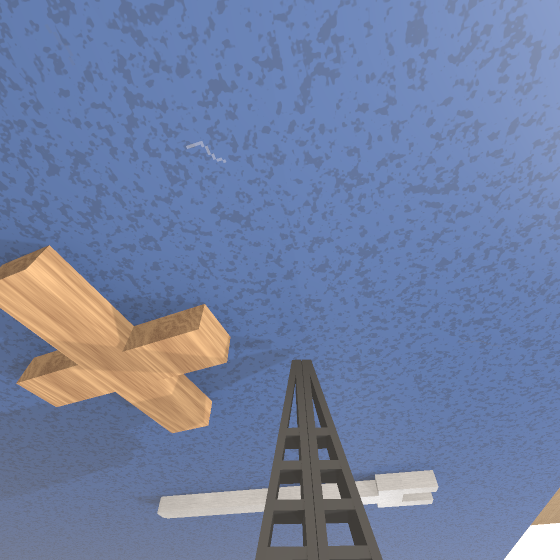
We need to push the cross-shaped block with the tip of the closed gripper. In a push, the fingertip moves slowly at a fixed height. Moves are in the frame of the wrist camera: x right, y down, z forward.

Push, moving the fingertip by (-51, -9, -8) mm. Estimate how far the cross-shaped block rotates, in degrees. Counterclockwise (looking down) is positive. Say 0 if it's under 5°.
16

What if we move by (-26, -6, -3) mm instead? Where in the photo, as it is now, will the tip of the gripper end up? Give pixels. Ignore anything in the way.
(233, 349)

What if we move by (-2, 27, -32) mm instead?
(302, 483)
